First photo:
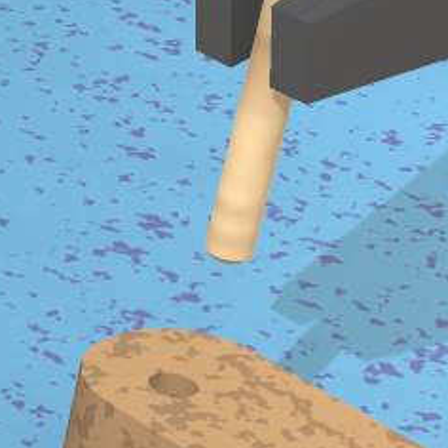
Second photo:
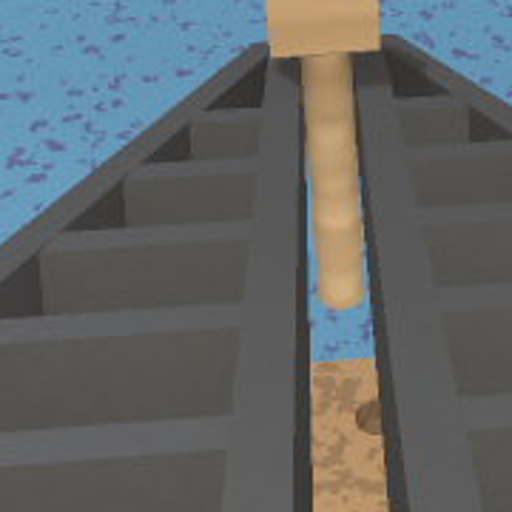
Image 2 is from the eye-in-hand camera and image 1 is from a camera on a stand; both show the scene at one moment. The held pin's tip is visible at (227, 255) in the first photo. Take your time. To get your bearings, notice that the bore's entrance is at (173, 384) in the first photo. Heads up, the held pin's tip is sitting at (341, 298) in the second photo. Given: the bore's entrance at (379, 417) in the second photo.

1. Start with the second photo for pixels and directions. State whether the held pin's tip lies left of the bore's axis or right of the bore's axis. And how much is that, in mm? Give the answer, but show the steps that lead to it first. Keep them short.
Leading end at (341, 298), bore at (379, 417)
Gap along the axis ≈ 17.0 mm
Pushed straight in, it lands at (348, 415)
Its miss has a component of 30.9 px left
Scale that way ≈ 8.98 px/mm
Offset = 30.9 / 8.98 = 3.4 mm
Final answer: 3.4 mm left
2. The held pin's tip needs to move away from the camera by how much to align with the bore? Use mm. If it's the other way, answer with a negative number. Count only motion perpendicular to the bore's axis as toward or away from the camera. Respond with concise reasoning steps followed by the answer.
The second photo: leading end at (341, 298), bore at (379, 417)
The first photo: leading end at (227, 255), bore at (173, 384)
Let g be the gap along the axis, d the offset away from the second photo's camera, and s the offset to the right in the second photo
s ≈ -3.4 mm
In the second photo it looks 12.2 mm out along the axis: 0.7 g + 0.72 d + 0.01 s = 12.2
In the first photo it looks 13.9 mm out along the axis: 0.89 g - 0.37 d + 0.28 s = 13.9
Solving: g = 16.9 mm, d = 0.5 mm
Final answer: -0.5
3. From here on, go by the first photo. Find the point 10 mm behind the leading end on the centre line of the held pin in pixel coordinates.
(249, 167)
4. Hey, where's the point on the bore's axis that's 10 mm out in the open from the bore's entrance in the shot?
(192, 301)
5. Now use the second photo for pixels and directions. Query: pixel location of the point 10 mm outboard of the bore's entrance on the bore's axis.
(376, 349)
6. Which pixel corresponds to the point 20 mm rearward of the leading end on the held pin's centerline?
(331, 147)
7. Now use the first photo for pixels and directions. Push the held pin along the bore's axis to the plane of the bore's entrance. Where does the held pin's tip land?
(193, 400)
